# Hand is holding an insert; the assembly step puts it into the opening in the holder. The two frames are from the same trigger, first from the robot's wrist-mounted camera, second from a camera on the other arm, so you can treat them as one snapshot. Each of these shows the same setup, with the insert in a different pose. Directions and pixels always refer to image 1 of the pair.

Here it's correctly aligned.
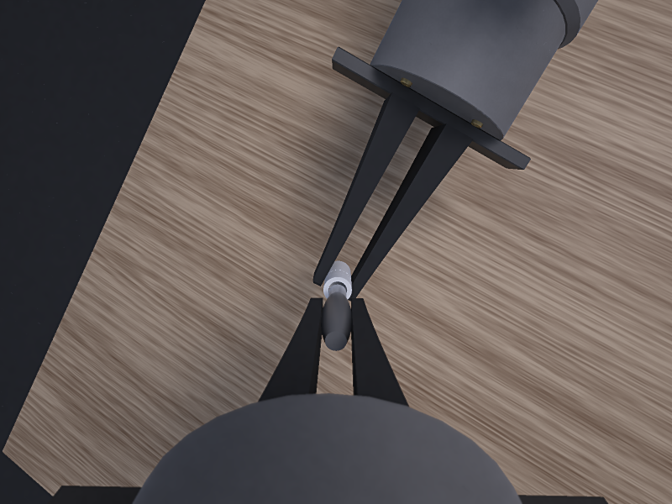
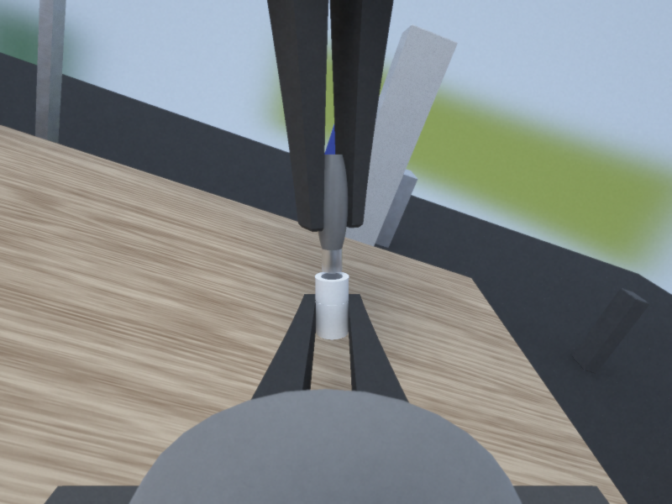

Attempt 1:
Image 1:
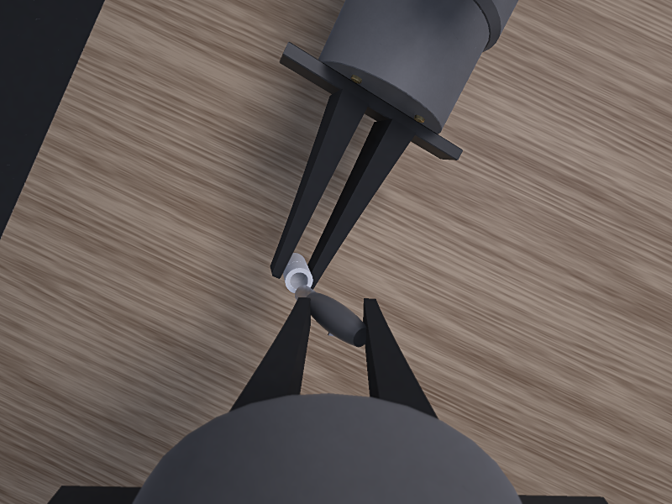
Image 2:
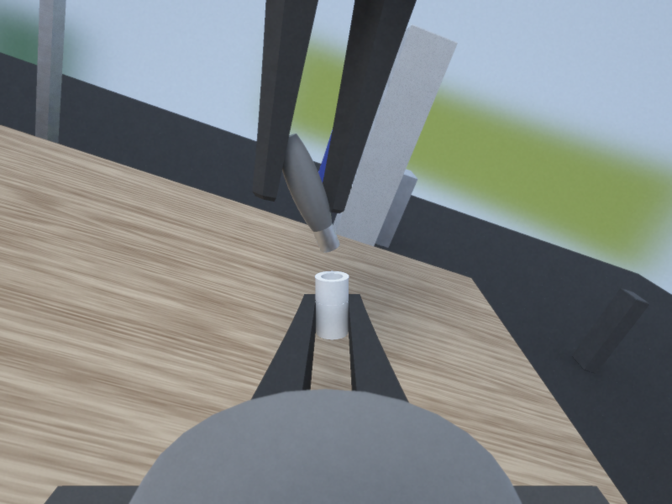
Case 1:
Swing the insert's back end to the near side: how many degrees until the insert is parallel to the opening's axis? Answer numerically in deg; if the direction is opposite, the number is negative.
8
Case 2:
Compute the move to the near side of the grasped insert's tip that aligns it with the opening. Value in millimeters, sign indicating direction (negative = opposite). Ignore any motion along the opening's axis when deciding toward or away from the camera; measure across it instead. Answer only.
1
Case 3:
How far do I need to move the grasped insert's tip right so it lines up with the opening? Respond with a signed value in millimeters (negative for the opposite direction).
0
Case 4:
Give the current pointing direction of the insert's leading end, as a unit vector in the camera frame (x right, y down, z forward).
[-0.56, -0.28, 0.78]

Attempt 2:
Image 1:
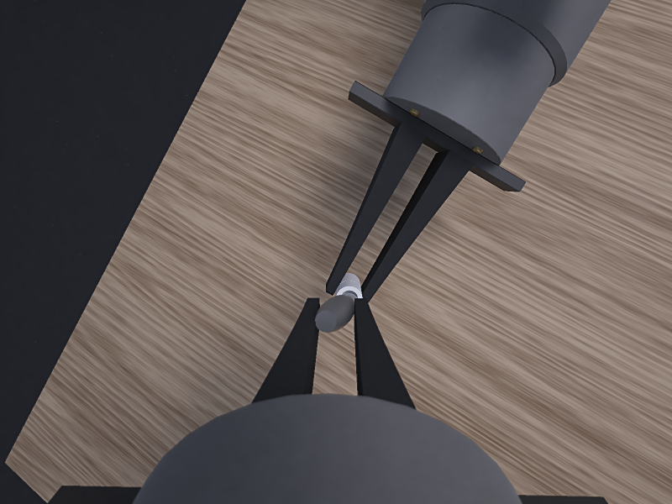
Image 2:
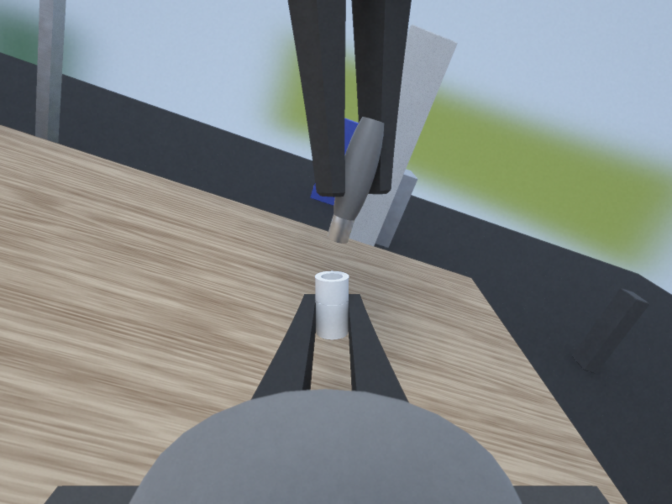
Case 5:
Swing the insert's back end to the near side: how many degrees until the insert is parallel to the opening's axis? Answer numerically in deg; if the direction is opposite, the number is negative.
-12
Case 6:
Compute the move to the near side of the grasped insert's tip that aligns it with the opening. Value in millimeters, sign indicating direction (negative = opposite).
-4
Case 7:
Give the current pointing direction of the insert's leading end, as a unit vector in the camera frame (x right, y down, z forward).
[0.23, -0.03, 0.97]

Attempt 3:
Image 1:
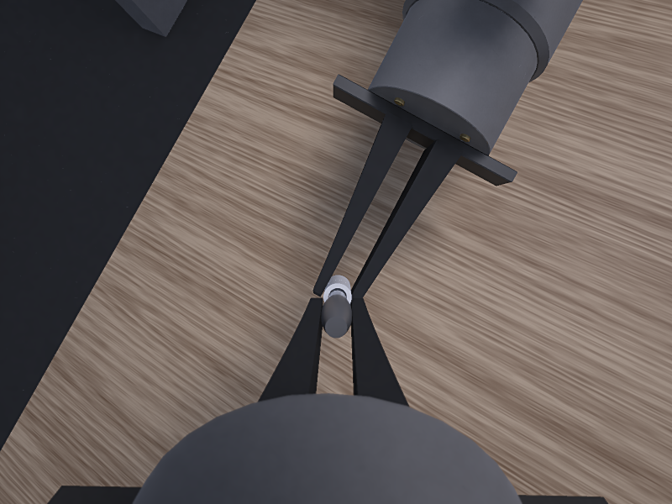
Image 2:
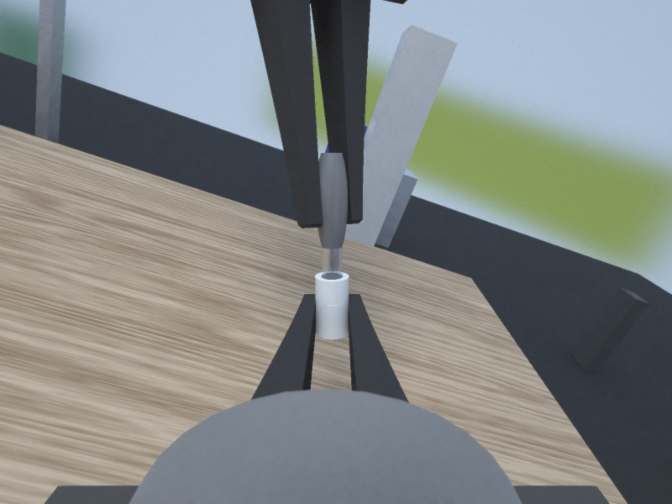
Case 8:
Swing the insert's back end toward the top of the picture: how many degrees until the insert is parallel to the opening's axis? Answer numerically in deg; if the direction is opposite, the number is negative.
0
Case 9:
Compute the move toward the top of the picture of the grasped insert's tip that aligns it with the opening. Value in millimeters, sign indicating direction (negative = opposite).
0
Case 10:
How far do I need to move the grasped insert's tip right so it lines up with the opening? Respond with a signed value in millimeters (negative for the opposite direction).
0
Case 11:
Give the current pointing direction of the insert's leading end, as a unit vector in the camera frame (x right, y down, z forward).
[0.01, -0.11, 0.99]

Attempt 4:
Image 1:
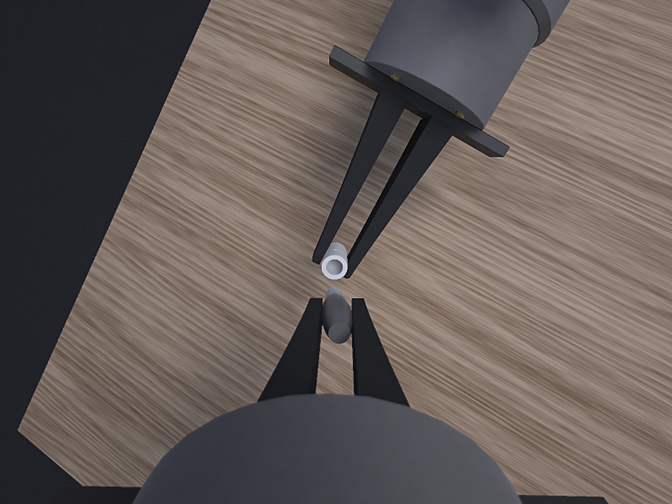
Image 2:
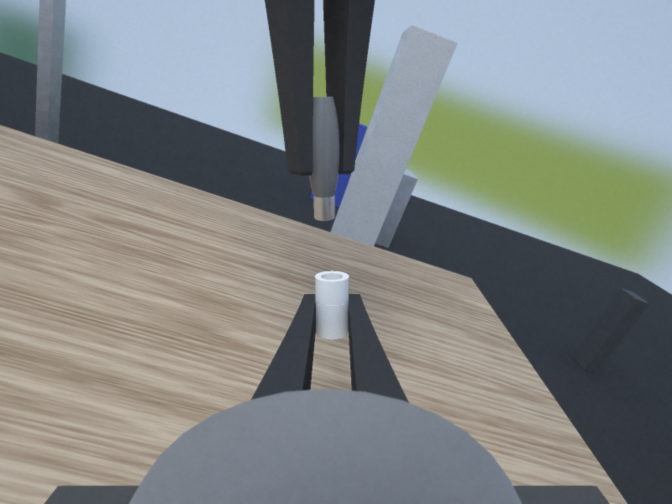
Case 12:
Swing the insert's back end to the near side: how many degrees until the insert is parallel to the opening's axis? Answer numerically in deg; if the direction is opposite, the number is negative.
-7
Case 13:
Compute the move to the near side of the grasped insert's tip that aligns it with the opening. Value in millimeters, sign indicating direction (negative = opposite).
6
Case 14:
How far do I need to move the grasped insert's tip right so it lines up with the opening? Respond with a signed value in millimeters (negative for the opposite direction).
0
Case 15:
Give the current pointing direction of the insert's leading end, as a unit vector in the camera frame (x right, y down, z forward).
[-0.05, -0.19, 0.98]

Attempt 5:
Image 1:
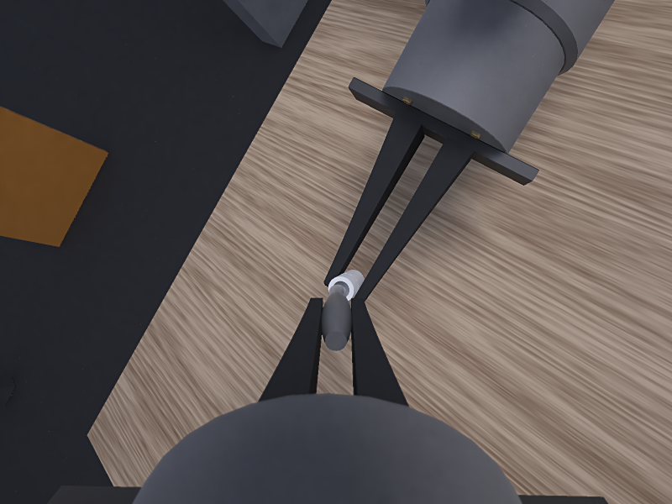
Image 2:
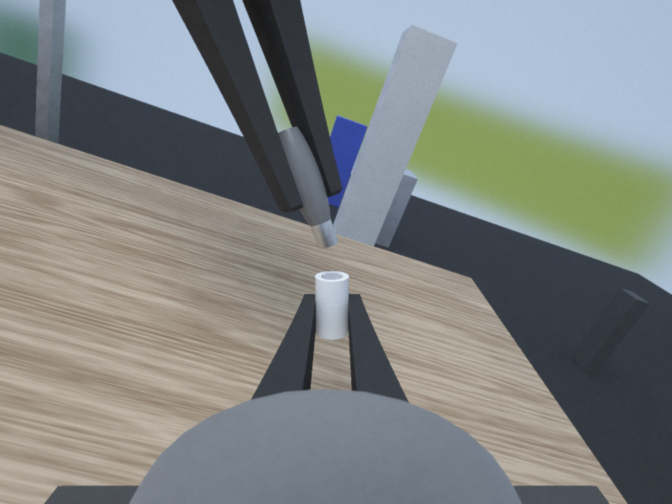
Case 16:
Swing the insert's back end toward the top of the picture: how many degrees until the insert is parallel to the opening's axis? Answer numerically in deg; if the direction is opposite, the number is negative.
11
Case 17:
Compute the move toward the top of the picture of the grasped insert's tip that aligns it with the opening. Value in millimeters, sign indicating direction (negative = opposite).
-1
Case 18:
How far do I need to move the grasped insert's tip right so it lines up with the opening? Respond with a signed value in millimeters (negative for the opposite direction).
-2
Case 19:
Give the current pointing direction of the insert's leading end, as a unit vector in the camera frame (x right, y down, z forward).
[0.02, -0.29, 0.96]
